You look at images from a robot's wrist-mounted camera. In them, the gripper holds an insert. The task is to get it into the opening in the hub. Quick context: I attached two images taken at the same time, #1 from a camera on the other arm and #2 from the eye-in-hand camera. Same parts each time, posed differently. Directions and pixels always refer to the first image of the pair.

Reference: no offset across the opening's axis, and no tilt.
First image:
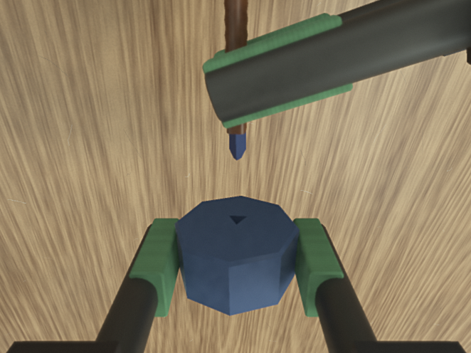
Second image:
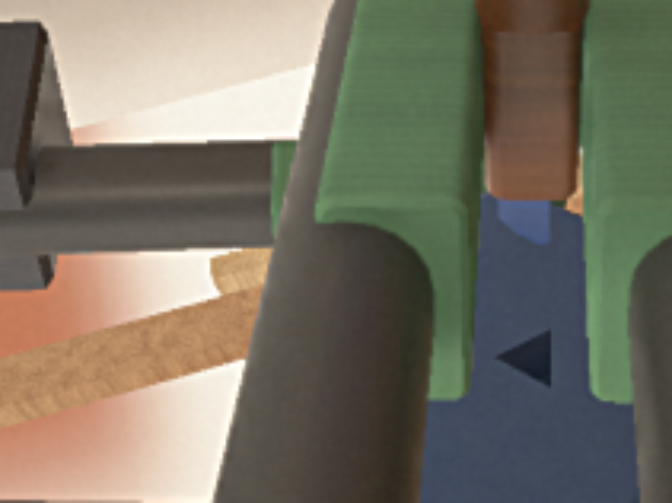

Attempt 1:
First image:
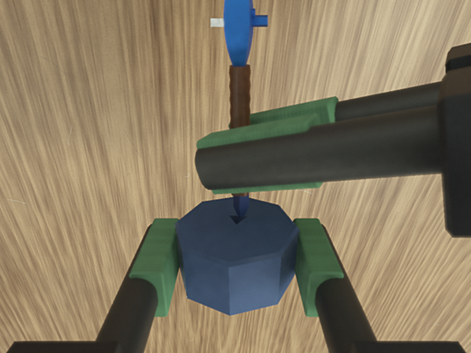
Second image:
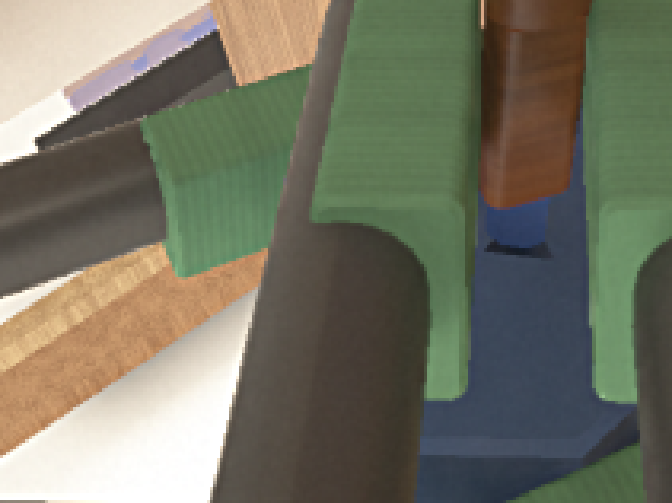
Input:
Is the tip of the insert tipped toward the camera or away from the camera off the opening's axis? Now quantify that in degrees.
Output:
Toward, 3 deg
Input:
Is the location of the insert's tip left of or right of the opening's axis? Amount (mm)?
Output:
Right, 1 mm
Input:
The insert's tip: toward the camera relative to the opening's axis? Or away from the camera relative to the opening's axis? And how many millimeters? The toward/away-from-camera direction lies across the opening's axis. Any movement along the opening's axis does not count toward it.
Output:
Toward, 1 mm
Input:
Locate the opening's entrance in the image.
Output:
[237, 218]
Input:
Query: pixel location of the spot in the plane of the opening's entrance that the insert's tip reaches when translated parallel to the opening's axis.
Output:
[240, 220]
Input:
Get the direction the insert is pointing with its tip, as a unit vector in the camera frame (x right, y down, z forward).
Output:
[0.01, 0.89, 0.46]

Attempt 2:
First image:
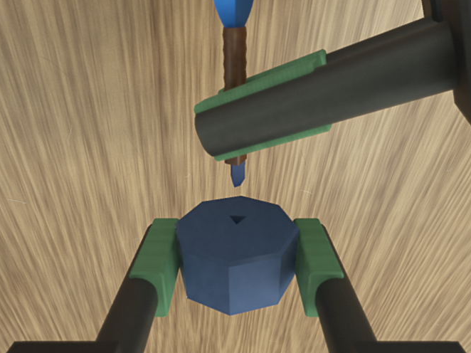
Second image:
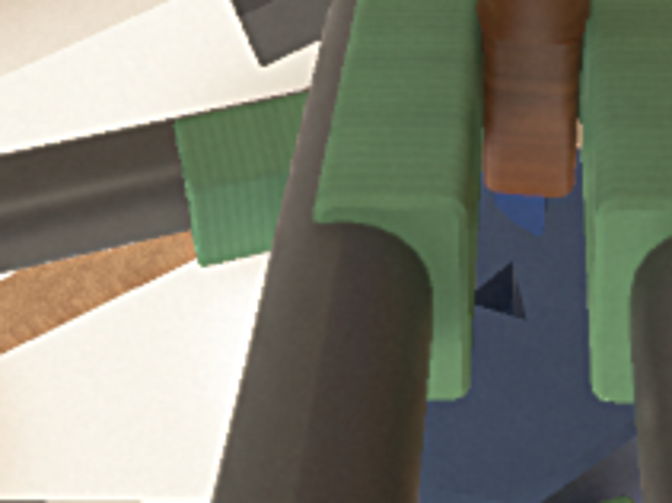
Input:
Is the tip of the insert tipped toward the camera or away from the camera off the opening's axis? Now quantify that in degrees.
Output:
0 deg
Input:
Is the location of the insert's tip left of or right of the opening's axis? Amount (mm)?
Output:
0 mm
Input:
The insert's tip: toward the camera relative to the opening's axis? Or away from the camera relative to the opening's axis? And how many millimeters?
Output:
Away, 3 mm
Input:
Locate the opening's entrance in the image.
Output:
[237, 218]
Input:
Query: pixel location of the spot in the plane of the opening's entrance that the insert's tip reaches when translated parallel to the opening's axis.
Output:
[236, 214]
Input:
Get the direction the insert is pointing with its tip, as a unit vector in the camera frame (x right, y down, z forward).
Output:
[0.01, 0.86, 0.50]

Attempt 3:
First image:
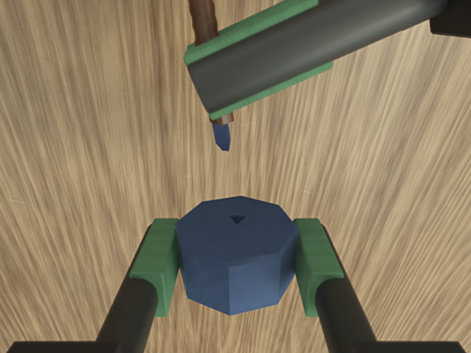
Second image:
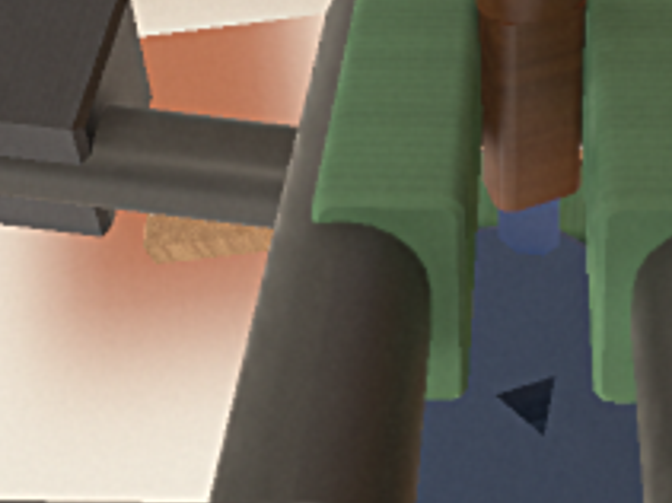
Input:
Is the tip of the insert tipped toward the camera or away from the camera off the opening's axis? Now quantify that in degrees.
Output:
0 deg
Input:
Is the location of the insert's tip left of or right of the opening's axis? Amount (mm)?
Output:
Left, 3 mm
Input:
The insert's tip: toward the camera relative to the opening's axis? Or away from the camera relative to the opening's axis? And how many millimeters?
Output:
0 mm
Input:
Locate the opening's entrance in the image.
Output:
[237, 218]
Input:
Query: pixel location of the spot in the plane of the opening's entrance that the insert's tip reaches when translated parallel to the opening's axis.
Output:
[228, 218]
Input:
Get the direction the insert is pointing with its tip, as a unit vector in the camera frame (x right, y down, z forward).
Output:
[0.15, 0.86, 0.50]
